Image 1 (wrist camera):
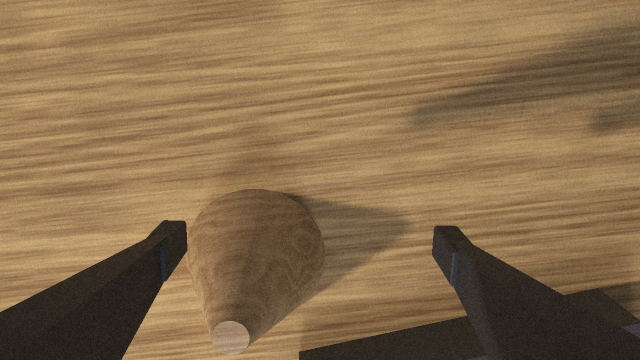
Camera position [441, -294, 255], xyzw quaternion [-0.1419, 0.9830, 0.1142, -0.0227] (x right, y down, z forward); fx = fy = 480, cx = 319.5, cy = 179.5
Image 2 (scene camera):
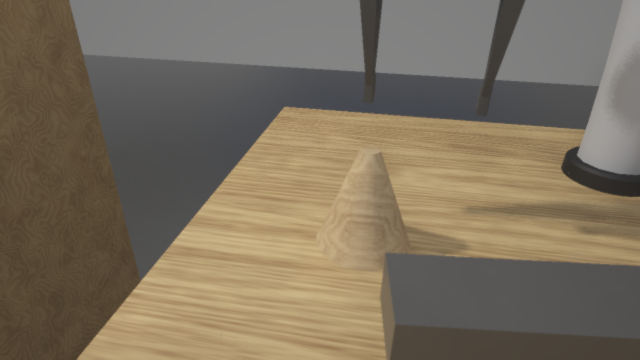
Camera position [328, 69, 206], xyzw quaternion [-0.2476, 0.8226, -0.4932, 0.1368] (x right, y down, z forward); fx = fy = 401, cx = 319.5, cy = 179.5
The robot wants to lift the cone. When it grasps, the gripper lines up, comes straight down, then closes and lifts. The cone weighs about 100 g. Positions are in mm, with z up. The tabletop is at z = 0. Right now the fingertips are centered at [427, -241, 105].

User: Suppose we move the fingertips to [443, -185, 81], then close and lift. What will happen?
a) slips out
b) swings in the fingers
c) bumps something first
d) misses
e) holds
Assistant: e

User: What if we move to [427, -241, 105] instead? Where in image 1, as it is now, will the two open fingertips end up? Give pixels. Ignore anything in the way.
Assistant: [186, 236] and [431, 240]

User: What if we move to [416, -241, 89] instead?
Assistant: [226, 228] and [448, 232]

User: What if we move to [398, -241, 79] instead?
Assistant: [277, 232] and [485, 236]

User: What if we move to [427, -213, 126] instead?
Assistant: [148, 343] and [418, 347]
